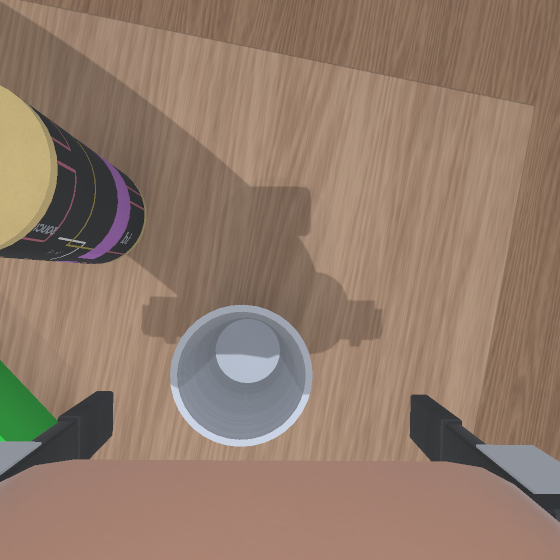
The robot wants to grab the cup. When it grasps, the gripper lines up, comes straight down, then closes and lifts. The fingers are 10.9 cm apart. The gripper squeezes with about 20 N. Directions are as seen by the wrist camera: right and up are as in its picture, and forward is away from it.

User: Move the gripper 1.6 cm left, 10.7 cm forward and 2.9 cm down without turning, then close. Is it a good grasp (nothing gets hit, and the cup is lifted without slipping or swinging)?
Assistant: No

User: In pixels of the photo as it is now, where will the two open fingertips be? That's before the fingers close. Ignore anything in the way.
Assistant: [157, 404] and [330, 406]
